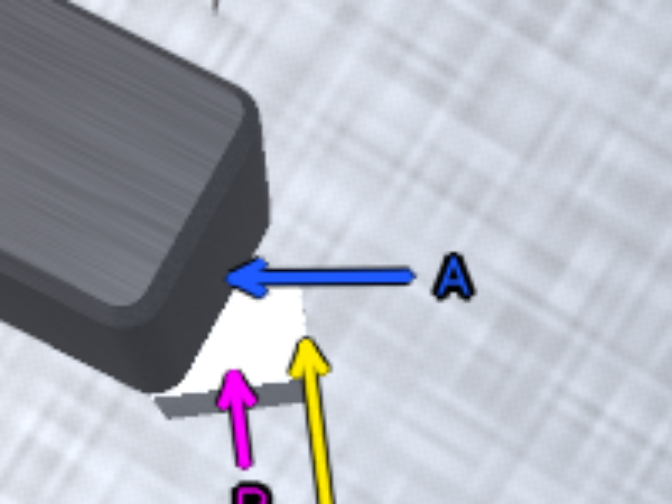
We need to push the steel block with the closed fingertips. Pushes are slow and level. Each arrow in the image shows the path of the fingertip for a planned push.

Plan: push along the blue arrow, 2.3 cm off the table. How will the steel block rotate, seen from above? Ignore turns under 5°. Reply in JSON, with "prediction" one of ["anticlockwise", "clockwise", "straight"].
{"prediction": "anticlockwise"}
